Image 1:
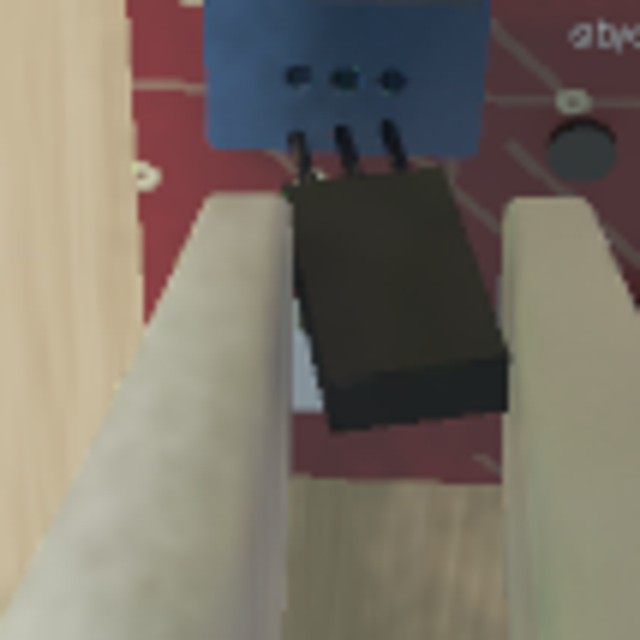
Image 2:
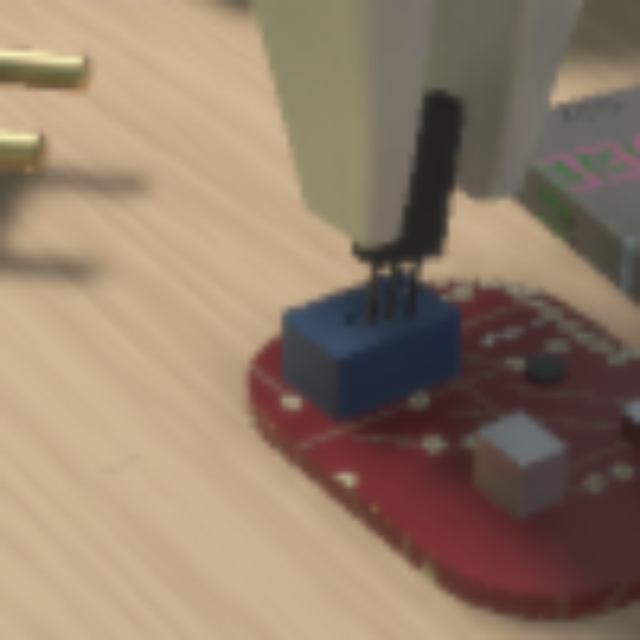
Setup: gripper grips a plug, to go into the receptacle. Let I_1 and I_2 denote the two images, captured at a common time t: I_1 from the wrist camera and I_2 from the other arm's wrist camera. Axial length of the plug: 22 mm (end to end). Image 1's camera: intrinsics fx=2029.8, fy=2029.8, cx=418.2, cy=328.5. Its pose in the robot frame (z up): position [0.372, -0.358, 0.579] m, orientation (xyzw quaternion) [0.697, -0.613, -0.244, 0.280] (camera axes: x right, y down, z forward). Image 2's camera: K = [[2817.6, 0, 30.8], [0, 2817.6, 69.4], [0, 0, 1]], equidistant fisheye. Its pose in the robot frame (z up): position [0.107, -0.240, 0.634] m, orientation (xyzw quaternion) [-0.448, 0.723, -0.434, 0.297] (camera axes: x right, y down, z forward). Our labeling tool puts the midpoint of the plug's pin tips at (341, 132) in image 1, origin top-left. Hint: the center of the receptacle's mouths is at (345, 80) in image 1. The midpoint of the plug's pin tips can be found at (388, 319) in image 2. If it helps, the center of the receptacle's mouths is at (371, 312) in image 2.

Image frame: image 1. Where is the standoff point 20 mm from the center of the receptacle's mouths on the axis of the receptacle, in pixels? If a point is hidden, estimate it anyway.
(335, 336)

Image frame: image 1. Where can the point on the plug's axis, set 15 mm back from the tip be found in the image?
(391, 301)

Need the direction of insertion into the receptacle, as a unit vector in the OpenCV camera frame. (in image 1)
[0.00, -0.69, 0.72]

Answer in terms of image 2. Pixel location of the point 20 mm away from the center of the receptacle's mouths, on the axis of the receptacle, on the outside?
(374, 129)

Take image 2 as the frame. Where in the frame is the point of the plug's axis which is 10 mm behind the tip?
(402, 222)

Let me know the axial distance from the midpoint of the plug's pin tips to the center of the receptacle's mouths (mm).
0.7

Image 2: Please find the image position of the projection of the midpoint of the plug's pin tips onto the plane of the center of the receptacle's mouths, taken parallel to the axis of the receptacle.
(388, 326)

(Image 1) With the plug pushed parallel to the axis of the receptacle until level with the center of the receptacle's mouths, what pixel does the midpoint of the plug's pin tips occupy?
(342, 124)

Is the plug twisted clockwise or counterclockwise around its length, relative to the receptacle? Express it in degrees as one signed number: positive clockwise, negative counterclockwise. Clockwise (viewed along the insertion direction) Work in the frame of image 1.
-2

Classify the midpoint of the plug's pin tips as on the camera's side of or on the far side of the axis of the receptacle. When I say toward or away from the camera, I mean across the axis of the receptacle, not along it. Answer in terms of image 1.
Far side

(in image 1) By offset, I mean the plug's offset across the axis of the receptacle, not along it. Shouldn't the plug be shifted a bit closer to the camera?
Yes

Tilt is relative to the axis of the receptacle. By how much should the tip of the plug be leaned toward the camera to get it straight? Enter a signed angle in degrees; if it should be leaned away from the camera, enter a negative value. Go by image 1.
4°

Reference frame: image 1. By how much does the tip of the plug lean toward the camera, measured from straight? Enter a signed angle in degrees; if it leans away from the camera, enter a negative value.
-4°

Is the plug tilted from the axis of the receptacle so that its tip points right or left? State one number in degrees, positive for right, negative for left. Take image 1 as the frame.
-11

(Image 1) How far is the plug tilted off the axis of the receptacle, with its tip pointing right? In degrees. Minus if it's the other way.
-11
